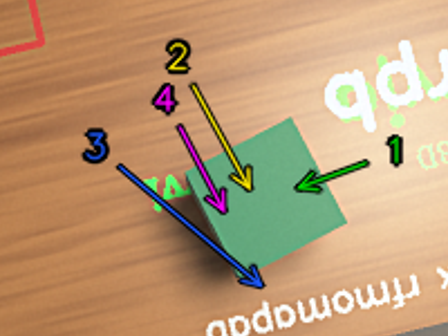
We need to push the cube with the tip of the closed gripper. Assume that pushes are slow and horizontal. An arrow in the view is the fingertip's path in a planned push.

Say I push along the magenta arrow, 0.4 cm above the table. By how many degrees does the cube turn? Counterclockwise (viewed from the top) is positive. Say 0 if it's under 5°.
24
